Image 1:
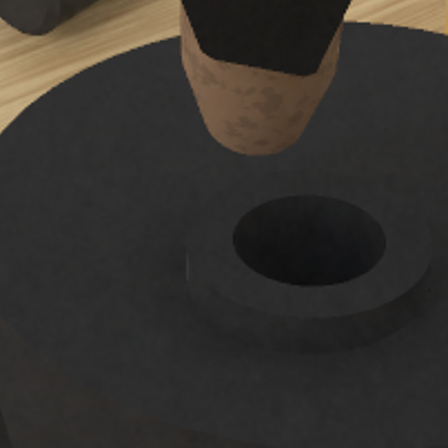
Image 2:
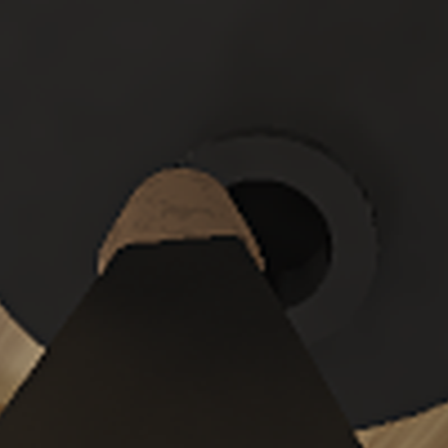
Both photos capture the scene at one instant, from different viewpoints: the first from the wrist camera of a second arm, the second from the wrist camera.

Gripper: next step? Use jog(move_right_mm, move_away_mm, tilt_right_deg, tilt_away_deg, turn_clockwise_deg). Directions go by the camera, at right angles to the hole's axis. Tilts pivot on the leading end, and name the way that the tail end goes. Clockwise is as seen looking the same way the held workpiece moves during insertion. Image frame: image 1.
jog(7.4, -10.5, -3, 18, 0)
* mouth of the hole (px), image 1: [309, 238]
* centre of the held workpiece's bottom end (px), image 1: [254, 114]
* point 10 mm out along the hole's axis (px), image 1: [311, 174]
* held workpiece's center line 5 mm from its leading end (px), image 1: [256, 89]
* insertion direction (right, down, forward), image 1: [-0.06, 0.75, 0.66]
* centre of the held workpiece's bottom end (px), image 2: [180, 212]
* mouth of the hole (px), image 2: [260, 247]
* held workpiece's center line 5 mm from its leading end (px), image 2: [180, 235]
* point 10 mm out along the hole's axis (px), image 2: [255, 271]
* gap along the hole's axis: 0.012 m
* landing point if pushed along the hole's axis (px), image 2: [193, 187]
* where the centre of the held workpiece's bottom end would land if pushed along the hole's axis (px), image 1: [255, 192]
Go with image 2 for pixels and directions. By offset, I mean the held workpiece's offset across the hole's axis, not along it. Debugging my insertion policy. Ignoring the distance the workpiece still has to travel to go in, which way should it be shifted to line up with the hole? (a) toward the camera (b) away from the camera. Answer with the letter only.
b
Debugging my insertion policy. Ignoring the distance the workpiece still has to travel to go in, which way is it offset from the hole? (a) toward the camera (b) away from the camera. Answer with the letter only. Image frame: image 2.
a
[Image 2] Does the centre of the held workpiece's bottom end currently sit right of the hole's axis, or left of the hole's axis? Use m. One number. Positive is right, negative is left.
-0.012
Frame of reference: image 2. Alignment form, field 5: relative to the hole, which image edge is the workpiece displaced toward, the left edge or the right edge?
Left edge
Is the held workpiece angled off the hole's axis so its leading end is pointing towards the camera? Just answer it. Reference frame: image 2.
yes
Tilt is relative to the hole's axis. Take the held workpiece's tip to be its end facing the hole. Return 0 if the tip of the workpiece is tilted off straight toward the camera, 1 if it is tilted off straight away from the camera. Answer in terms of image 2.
0
